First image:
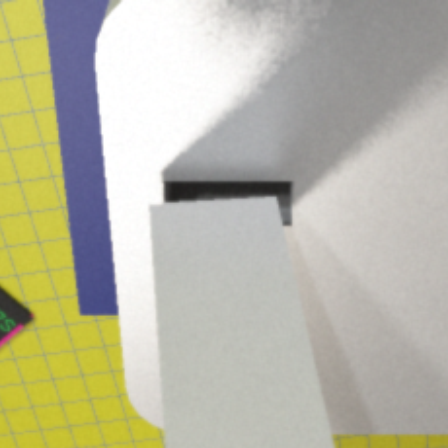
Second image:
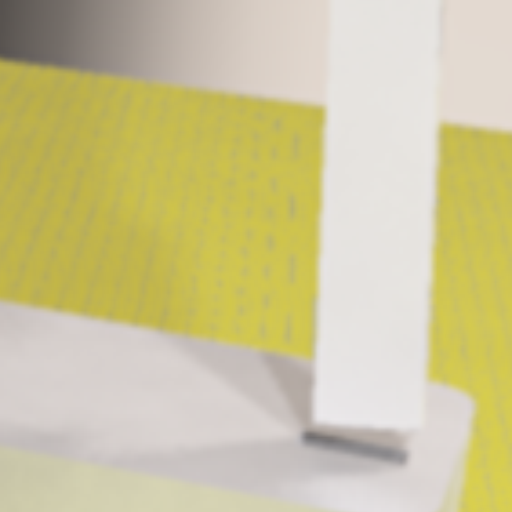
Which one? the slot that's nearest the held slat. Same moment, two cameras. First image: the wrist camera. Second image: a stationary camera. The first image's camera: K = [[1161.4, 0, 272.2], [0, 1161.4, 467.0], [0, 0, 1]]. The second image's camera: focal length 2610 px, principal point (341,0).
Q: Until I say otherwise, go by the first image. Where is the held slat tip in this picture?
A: (212,220)

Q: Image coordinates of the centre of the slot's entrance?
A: (228,203)

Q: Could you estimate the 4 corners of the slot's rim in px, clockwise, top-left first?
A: (162,180), (293,181), (292,226), (165,226)

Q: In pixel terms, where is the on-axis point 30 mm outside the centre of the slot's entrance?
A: (222,334)

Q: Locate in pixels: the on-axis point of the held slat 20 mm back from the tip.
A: (226,311)

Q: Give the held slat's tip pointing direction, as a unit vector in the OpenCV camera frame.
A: [-0.11, -0.67, 0.73]

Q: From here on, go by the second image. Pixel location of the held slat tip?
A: (369,422)

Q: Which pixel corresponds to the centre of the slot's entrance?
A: (352,447)

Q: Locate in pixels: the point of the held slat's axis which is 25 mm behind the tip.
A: (376,257)

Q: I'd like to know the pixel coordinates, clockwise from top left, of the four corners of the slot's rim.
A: (302,430), (410,450), (404,464), (295,443)

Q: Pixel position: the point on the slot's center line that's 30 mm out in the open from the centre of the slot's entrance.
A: (382,254)

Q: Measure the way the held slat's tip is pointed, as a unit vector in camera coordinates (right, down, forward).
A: [-0.04, 0.99, 0.12]

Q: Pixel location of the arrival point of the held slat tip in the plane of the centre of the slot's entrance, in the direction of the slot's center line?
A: (365,449)

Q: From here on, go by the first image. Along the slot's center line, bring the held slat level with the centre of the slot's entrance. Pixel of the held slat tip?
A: (214,204)

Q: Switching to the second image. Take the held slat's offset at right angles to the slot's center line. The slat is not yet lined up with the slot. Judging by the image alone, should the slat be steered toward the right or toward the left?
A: Toward the left

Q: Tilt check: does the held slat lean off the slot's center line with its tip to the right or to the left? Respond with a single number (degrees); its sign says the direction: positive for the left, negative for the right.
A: -6

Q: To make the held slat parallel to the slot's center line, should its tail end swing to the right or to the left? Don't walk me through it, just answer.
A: right

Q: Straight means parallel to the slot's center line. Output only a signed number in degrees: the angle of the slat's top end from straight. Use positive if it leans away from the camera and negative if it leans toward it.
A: 3

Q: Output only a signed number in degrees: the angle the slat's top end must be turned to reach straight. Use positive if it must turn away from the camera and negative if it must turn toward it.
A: -3

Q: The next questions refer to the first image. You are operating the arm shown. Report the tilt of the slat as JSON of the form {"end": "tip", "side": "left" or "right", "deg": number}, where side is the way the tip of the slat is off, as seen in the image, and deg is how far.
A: {"end": "tip", "side": "left", "deg": 6}

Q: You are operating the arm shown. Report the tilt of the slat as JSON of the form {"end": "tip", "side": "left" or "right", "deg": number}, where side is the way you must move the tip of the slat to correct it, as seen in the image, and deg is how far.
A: {"end": "tip", "side": "right", "deg": 6}
